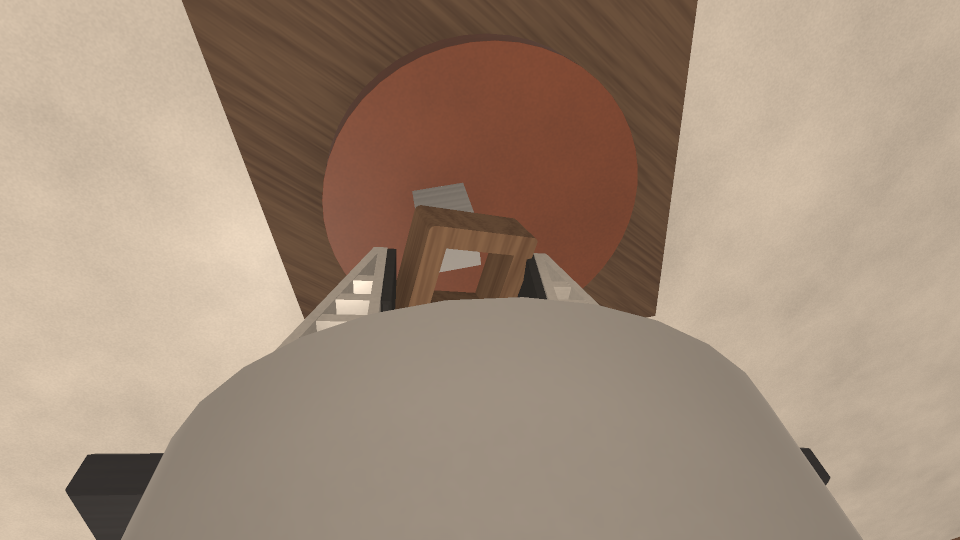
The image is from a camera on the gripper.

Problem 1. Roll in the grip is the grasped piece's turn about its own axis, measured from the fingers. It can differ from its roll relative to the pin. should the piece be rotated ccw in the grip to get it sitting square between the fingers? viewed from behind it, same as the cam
yes

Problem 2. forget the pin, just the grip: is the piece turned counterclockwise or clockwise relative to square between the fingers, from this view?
clockwise

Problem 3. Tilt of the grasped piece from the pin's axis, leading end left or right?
left

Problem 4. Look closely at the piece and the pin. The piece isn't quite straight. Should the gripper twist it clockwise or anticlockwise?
anticlockwise

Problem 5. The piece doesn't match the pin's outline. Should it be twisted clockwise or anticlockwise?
anticlockwise

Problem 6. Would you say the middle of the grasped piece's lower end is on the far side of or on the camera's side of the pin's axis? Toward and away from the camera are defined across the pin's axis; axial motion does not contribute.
far side

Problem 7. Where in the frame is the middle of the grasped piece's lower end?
[454, 261]

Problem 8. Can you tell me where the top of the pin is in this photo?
[450, 246]

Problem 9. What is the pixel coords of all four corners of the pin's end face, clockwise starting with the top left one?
[417, 226], [475, 216], [481, 264], [427, 274]

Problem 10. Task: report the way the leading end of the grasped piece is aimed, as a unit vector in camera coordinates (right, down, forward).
[-0.37, -0.49, 0.79]

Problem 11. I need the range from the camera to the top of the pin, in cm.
12.4 cm

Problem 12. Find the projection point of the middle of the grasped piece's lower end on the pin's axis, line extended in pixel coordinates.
[453, 255]

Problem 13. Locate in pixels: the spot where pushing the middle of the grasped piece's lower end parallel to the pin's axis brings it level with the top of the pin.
[451, 252]

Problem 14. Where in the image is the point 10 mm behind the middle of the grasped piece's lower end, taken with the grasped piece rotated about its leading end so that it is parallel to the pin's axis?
[460, 285]
